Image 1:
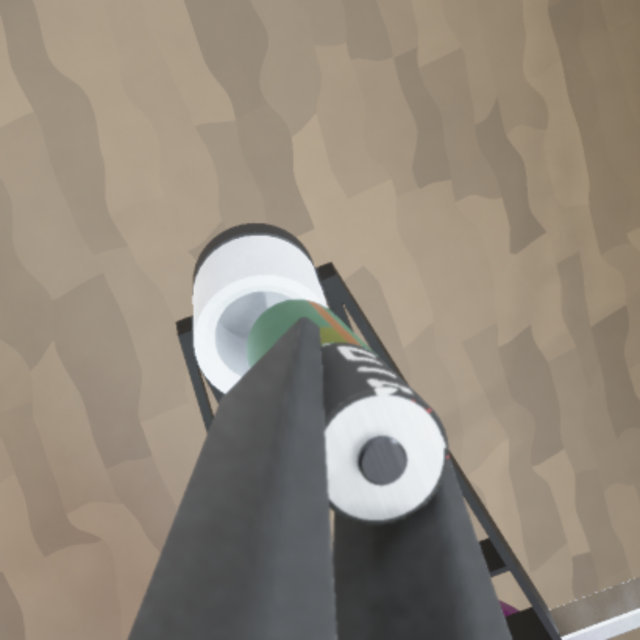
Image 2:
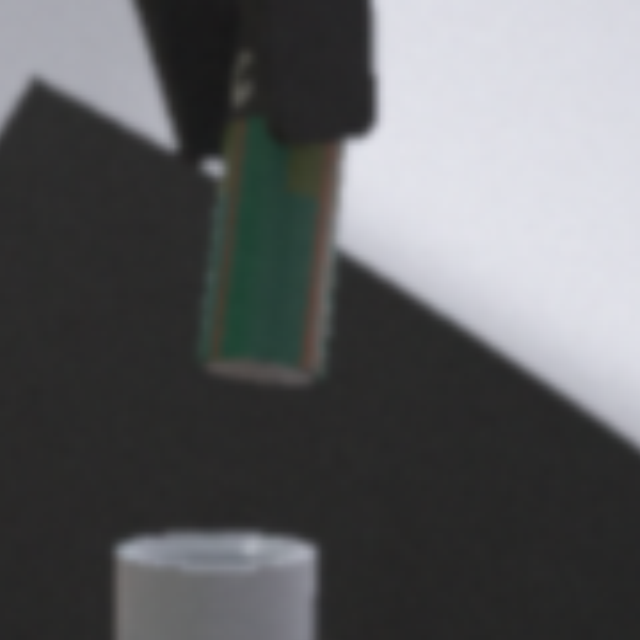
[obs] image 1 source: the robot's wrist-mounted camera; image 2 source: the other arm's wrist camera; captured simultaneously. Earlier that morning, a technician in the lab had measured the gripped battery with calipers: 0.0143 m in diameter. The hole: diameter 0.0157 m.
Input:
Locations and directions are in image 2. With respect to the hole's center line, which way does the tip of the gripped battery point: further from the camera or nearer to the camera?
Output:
Nearer
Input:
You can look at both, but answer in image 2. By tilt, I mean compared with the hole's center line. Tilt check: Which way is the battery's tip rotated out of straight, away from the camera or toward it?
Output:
The tip is rotated 10° toward the camera.
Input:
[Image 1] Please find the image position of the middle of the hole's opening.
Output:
(264, 340)
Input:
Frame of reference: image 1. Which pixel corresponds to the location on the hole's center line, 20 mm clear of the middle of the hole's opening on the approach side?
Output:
(273, 396)
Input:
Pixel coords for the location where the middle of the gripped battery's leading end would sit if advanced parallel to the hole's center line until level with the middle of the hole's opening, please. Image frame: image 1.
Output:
(284, 296)
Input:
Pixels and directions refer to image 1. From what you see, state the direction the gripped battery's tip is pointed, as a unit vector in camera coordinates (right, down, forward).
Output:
[-0.19, -0.20, 0.96]
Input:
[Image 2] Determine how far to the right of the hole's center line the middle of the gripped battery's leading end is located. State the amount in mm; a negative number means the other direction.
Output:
5.0
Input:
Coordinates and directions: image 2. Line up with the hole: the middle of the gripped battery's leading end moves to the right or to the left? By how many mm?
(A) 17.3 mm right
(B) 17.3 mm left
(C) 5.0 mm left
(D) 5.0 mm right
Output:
C
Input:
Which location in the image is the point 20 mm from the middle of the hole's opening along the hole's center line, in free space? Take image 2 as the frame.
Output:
(215, 371)
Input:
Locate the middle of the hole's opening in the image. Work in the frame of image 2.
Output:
(215, 550)
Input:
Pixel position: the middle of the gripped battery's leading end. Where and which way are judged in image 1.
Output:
(296, 348)
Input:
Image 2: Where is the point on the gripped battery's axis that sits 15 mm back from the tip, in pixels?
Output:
(274, 247)
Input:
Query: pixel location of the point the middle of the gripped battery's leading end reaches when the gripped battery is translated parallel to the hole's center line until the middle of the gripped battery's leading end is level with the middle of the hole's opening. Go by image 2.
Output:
(259, 541)
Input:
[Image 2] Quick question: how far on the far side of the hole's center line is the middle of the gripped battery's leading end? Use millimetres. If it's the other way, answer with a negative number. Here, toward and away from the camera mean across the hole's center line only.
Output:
6.3
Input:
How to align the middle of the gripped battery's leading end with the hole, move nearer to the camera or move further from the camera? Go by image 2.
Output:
Nearer
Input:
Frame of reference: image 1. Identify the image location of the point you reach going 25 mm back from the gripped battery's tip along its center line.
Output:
(331, 393)
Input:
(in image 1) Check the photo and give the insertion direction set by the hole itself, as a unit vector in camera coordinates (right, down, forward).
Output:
[-0.11, -0.39, 0.91]
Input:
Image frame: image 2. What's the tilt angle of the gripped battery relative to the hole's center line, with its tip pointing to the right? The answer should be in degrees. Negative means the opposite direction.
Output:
-7
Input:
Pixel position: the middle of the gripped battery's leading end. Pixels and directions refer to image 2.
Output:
(259, 372)
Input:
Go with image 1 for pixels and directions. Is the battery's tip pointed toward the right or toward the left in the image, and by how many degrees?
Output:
Toward the left, 6°
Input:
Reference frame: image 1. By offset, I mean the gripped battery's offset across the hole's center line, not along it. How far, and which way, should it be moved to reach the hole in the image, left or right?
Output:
4.5 mm left
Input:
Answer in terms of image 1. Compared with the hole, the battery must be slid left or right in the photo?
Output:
Left
